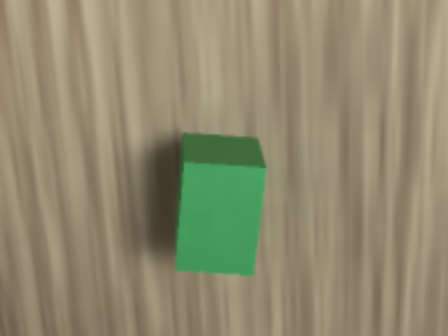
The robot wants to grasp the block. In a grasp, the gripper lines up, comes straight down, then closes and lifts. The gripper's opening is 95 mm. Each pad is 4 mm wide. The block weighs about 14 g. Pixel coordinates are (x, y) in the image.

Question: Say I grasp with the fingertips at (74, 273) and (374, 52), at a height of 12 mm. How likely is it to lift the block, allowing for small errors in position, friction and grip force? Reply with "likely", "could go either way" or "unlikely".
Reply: could go either way
